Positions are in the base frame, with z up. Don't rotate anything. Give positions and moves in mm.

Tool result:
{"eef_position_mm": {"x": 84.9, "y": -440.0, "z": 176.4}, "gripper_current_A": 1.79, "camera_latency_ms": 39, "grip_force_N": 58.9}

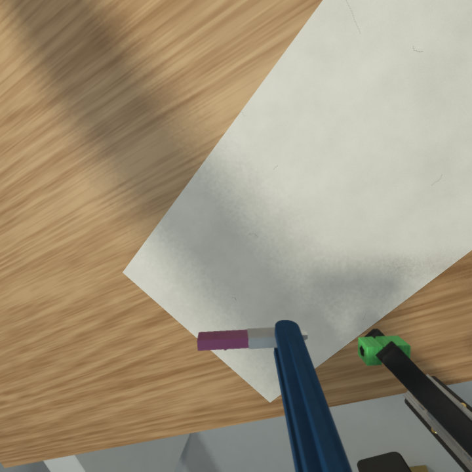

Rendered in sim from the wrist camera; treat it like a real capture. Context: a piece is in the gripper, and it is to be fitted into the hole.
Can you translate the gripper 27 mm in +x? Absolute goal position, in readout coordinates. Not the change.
{"x": 111.9, "y": -440.0, "z": 176.4}
